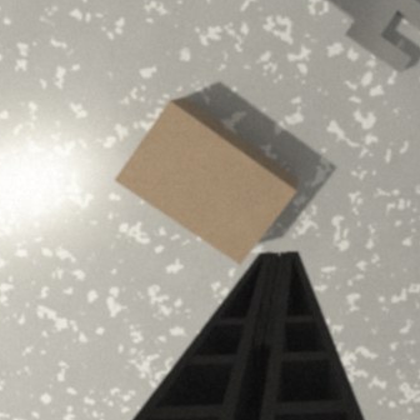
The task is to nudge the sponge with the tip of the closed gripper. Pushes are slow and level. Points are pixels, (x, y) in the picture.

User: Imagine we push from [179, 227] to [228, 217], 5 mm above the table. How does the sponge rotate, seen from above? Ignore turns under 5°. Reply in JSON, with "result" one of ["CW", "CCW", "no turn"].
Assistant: {"result": "CCW"}
